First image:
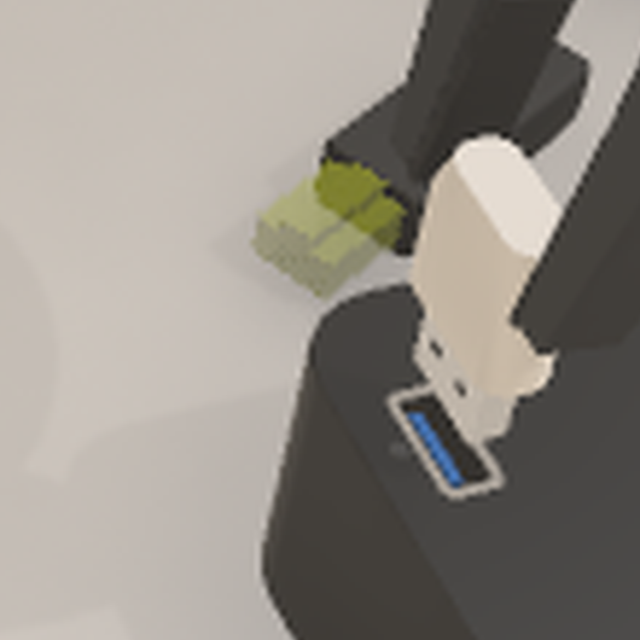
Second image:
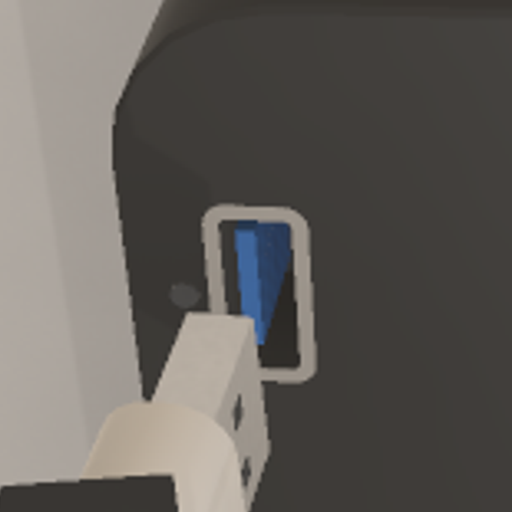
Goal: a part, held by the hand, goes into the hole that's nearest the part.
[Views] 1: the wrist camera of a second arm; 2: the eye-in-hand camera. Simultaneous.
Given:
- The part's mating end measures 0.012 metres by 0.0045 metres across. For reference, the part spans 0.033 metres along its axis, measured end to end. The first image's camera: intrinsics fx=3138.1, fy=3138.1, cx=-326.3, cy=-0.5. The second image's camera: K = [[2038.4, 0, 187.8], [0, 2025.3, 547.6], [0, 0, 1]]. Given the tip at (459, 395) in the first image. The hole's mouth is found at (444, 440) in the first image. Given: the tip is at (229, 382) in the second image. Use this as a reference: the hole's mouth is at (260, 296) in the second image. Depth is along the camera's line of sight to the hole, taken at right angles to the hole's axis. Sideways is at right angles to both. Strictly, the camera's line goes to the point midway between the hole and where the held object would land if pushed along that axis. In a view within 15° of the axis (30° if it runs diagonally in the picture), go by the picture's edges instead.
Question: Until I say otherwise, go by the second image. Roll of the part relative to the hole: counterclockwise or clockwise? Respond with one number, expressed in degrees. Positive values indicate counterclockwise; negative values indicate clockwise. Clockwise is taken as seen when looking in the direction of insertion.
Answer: 1

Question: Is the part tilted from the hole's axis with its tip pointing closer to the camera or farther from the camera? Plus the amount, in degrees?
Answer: closer, 5°

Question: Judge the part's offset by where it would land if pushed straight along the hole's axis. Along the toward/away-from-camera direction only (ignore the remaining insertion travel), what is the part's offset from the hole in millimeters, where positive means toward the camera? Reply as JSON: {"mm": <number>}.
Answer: {"mm": -1}

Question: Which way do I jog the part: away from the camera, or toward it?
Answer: toward

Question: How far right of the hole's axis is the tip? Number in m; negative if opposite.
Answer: 0.000

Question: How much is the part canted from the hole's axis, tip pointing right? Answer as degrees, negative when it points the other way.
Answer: 2

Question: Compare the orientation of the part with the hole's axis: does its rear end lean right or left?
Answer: left
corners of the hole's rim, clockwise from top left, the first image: (396, 401), (438, 391), (494, 479), (451, 490)
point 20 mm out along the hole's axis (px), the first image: (481, 313)
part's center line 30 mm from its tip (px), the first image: (508, 213)
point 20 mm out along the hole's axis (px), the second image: (203, 484)
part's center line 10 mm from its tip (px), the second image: (191, 486)
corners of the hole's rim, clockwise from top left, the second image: (217, 218), (291, 221), (301, 370), (231, 366)
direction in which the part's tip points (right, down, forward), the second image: [0.26, -0.71, 0.65]
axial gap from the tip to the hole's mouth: 0.009 m
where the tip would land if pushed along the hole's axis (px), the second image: (253, 306)
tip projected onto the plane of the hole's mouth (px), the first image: (444, 447)

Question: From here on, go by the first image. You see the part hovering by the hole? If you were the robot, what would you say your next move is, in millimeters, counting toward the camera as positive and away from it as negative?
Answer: -1 mm

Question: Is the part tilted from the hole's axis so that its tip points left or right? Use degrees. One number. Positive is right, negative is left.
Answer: 0
